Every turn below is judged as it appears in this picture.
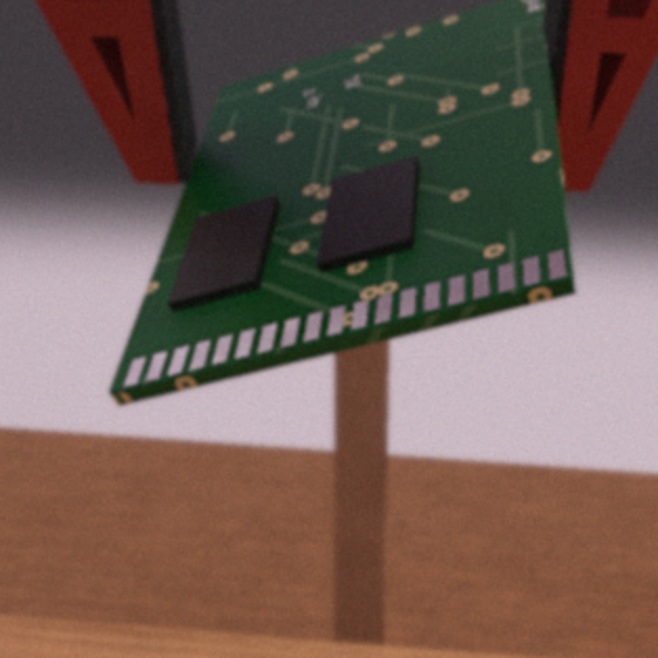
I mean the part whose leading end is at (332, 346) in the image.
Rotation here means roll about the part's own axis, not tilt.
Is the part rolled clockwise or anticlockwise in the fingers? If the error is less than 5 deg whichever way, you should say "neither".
Anticlockwise
